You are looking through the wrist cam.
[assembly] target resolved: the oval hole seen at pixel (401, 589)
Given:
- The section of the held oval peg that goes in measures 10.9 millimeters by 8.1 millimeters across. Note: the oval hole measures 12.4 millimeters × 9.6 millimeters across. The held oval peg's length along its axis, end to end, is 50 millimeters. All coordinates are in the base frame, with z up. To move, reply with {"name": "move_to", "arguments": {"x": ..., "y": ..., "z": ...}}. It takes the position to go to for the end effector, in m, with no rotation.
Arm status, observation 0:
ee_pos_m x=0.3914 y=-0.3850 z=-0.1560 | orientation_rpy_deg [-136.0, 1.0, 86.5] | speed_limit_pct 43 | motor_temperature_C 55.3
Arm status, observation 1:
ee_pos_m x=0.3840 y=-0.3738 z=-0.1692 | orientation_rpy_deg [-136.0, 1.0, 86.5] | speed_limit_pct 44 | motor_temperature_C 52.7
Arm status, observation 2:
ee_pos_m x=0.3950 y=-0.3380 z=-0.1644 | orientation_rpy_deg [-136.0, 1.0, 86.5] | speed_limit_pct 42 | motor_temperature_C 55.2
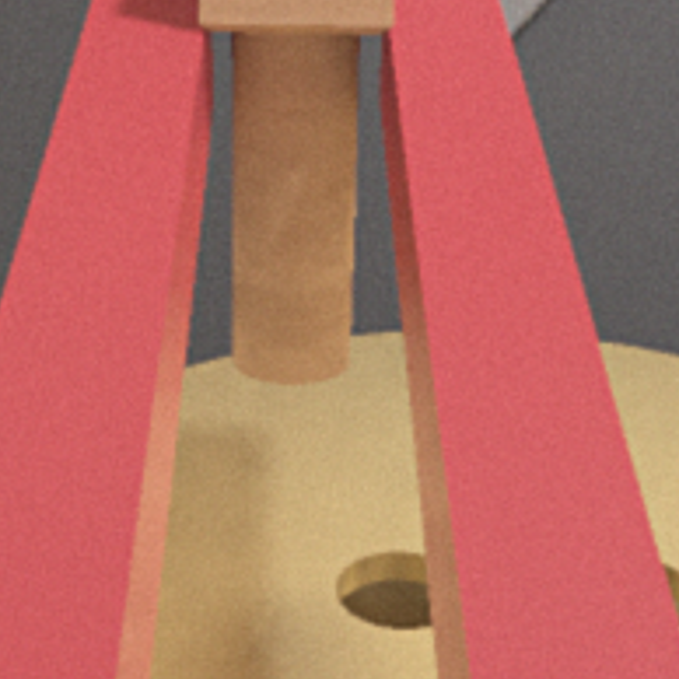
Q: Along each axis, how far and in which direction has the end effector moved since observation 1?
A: x=0.0110 y=0.0358 z=0.0048
